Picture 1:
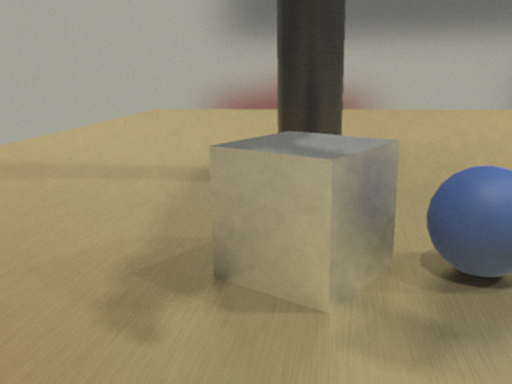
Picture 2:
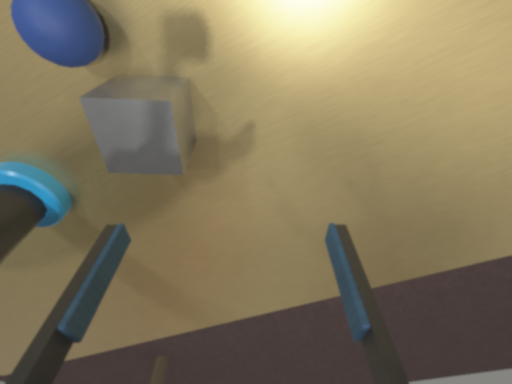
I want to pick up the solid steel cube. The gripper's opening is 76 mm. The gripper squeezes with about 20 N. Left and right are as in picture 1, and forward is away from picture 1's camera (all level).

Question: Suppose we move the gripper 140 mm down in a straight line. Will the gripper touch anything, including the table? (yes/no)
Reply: no
